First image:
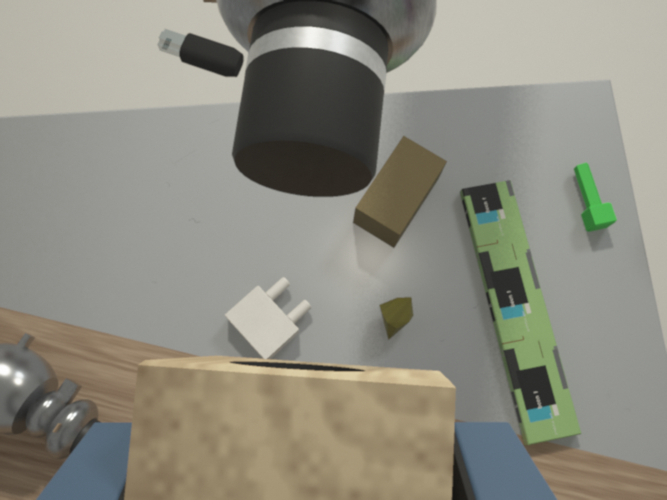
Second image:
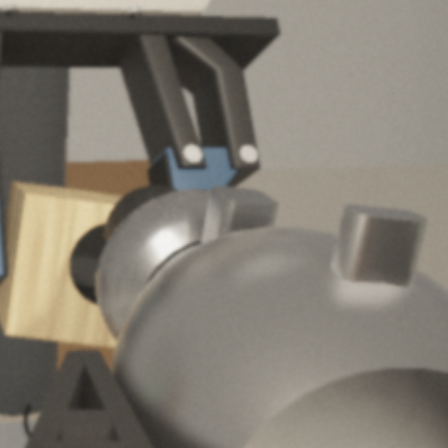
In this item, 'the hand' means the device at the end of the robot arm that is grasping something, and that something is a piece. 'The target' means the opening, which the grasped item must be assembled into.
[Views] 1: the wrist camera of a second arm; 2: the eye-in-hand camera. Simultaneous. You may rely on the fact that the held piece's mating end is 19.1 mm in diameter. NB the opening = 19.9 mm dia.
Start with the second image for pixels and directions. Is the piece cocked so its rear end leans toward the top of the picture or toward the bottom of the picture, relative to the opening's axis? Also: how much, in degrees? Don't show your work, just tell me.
down, 9 degrees

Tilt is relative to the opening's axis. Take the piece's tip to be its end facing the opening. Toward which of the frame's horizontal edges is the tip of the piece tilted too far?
Toward the top edge

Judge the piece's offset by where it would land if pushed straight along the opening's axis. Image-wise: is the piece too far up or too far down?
Too far up
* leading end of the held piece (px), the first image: (303, 171)
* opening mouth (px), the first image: (297, 366)
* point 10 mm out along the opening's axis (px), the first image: (302, 297)
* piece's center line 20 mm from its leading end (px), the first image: (320, 40)
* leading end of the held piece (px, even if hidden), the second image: (151, 230)
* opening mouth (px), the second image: (111, 265)
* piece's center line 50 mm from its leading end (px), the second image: (251, 355)
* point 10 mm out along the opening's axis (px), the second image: (124, 275)
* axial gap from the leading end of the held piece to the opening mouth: 26 mm
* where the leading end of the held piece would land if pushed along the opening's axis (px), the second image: (115, 210)
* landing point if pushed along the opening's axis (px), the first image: (288, 370)
